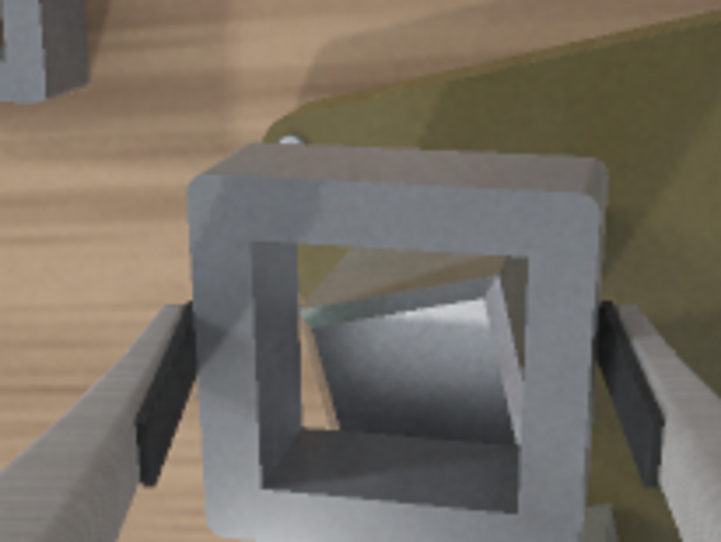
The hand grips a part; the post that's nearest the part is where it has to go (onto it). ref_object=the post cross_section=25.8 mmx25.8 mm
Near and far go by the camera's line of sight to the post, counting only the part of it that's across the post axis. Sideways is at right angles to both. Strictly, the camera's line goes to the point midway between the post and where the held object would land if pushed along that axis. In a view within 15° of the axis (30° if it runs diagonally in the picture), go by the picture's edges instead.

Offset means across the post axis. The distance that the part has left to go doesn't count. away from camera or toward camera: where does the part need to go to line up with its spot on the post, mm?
away from camera, 9.2 mm
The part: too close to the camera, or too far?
Too close
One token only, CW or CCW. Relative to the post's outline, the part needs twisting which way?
CCW
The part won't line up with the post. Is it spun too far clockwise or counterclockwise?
It's spun 14° too far clockwise.
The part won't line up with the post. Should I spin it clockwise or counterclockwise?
Spin it 14° counterclockwise.
